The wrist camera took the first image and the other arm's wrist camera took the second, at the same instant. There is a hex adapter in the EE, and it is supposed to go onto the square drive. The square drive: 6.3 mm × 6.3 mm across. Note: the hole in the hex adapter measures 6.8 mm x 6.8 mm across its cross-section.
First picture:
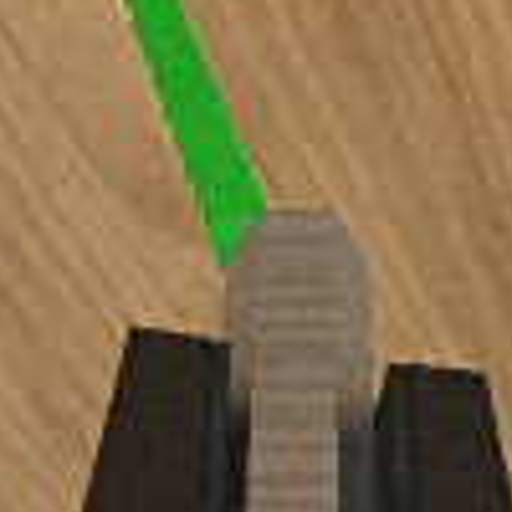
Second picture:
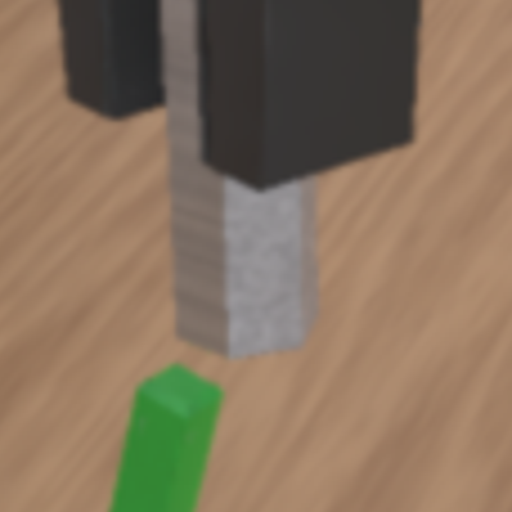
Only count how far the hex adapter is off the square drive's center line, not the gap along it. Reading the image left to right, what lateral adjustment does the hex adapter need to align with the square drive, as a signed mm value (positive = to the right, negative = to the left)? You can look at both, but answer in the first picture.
-4 mm
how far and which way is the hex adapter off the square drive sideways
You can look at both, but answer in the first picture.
4 mm right
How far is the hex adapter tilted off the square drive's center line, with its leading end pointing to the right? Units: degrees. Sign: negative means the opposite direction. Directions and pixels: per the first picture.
+15
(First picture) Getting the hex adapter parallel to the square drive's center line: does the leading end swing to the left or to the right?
left
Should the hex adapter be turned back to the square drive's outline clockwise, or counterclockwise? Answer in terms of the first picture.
counterclockwise
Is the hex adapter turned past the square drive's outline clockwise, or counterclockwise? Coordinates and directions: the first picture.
clockwise
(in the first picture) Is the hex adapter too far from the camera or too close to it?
Too close to the camera, by 2 mm.
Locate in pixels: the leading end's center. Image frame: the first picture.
(297, 256)
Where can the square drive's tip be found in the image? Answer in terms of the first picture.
(244, 245)
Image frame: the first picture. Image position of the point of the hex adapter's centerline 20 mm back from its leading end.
(295, 400)
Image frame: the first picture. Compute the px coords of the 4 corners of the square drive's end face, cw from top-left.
(215, 231), (265, 217), (273, 257), (224, 271)
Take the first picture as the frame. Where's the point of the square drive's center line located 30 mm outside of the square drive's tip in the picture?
(323, 440)
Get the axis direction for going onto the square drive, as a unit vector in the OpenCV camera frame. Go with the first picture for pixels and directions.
[-0.26, -0.38, 0.89]
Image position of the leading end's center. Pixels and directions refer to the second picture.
(247, 329)
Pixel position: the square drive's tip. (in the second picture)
(182, 381)
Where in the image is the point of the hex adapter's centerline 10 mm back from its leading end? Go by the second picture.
(244, 232)
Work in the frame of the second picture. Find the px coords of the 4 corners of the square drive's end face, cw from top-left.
(143, 379), (177, 358), (220, 384), (187, 405)
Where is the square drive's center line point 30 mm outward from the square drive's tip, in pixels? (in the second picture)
(244, 114)
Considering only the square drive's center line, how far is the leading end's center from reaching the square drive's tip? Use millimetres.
7 mm
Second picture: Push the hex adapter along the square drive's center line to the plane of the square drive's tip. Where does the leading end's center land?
(231, 391)
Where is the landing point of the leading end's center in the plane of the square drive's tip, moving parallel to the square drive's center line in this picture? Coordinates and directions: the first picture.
(278, 214)
